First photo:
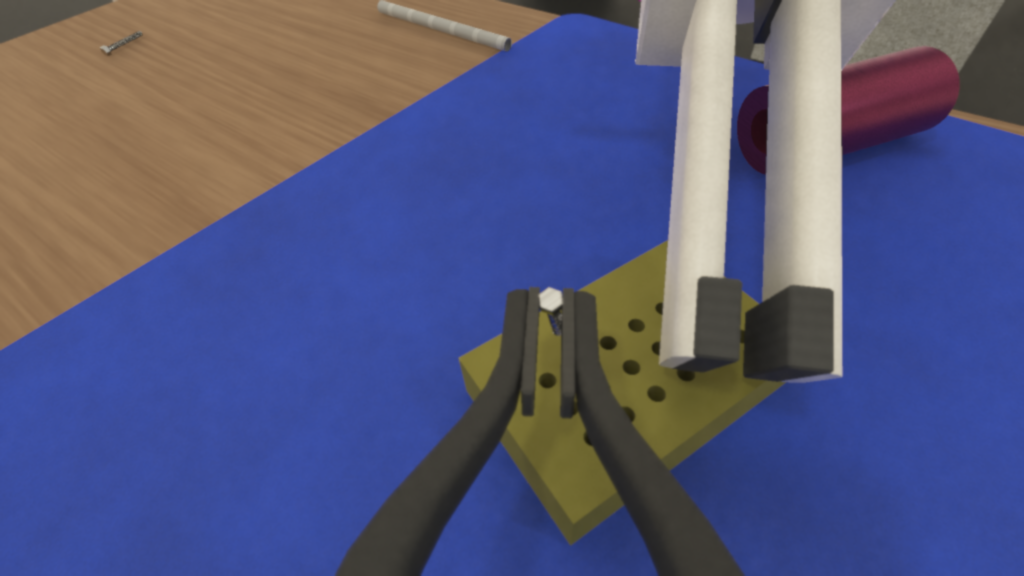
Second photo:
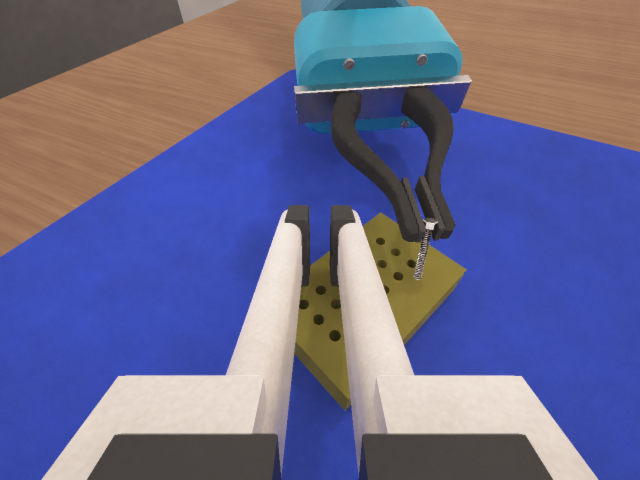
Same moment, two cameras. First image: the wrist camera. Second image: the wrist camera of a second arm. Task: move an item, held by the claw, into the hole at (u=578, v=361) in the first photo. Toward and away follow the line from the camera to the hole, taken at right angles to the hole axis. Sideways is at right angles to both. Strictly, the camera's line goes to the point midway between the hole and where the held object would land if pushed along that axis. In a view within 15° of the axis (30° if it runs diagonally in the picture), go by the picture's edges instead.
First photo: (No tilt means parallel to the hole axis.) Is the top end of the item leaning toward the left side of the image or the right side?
Left side

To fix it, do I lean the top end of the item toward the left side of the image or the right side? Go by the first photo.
Right side

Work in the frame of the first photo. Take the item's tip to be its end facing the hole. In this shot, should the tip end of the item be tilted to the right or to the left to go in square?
It should be tilted to the left.

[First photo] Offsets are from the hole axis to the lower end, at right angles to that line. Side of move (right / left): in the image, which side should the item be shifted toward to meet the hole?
Right

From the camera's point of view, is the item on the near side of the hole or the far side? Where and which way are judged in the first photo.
The far side.

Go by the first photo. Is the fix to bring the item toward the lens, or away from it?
Toward the lens, 4.7 mm.

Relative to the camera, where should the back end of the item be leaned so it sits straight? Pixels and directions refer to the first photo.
Away from the camera
